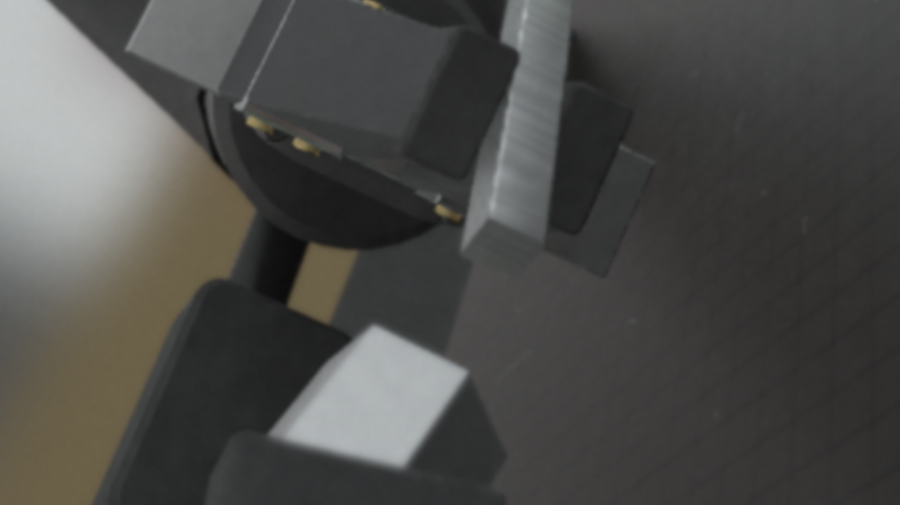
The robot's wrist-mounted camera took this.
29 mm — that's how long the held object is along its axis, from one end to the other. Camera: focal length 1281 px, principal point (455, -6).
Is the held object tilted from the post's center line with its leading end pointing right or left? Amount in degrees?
21° right
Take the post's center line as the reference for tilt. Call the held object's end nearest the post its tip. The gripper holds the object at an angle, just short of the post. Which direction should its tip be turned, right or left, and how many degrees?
Left, 21 degrees
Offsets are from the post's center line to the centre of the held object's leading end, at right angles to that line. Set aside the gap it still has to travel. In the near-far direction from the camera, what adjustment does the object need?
Move it farther from the camera.
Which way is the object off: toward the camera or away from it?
Toward the camera, 10 mm.
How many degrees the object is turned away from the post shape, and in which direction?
23° counterclockwise
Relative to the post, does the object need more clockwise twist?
Yes.
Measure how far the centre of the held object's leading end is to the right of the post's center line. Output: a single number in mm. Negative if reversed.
-5
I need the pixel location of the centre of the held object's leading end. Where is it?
(416, 405)
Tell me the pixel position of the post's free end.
(502, 249)
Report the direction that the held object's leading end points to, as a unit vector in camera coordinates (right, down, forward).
[0.48, -0.47, 0.74]
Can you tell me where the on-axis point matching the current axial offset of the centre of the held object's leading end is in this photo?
(464, 495)
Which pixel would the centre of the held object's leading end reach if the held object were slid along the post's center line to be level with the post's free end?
(464, 164)
